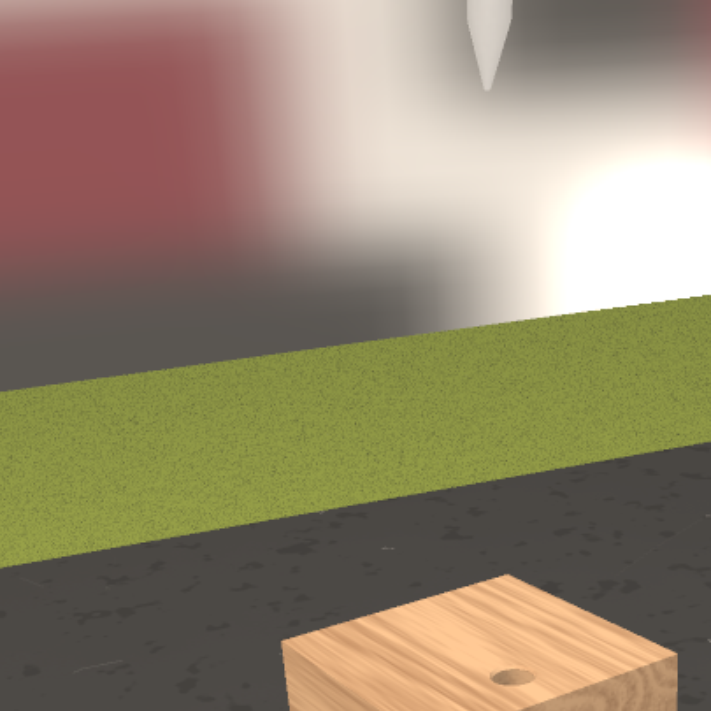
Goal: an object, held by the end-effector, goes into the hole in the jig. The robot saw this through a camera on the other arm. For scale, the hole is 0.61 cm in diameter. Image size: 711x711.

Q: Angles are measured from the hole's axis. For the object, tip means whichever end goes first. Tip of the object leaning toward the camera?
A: No
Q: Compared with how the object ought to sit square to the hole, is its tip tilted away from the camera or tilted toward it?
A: Away from the camera
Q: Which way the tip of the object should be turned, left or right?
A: It should be turned to the right.
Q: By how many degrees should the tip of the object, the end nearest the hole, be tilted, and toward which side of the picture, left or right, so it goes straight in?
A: 4° to the right
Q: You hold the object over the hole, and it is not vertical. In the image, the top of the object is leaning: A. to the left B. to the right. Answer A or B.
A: B
